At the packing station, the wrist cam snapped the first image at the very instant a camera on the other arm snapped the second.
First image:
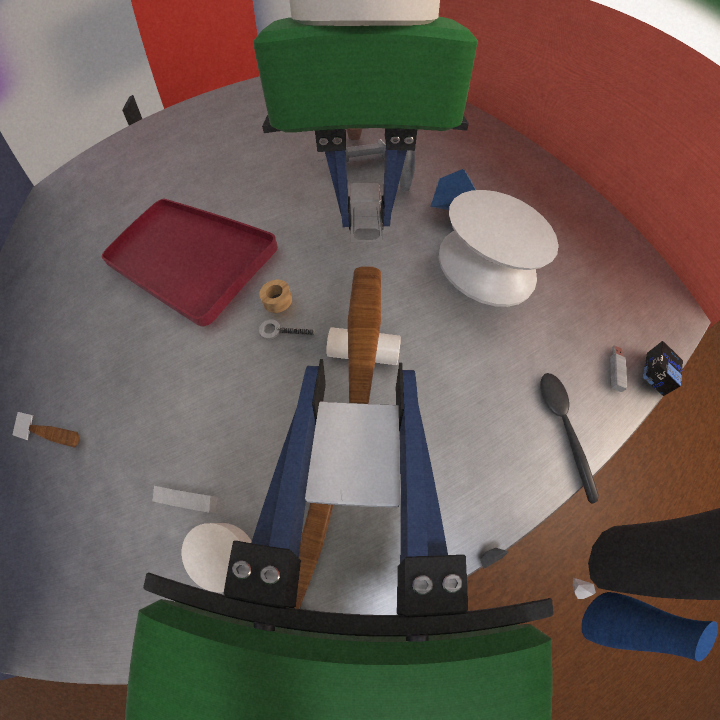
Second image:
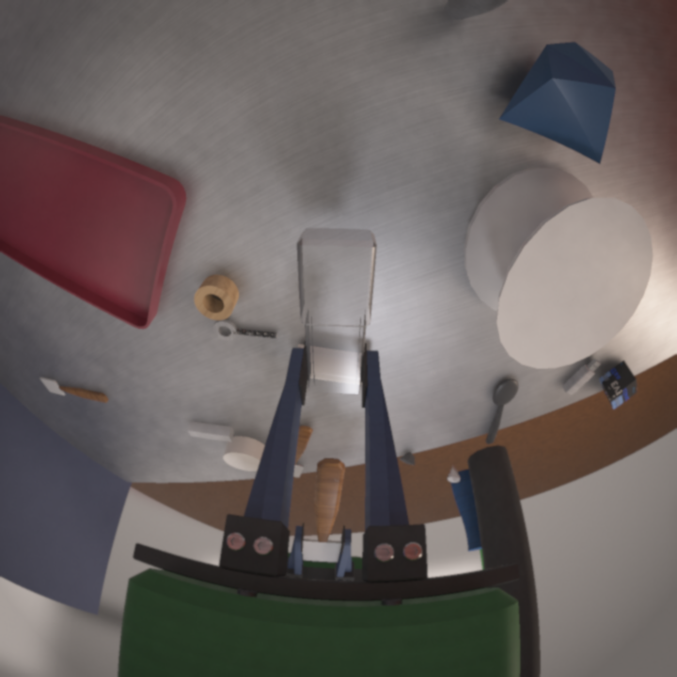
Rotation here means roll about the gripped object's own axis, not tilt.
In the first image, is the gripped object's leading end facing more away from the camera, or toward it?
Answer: away

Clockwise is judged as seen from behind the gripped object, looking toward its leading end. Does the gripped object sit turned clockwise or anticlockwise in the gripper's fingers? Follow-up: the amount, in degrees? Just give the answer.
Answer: 0°

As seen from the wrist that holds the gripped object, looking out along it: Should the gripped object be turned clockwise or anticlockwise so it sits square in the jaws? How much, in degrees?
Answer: 0°
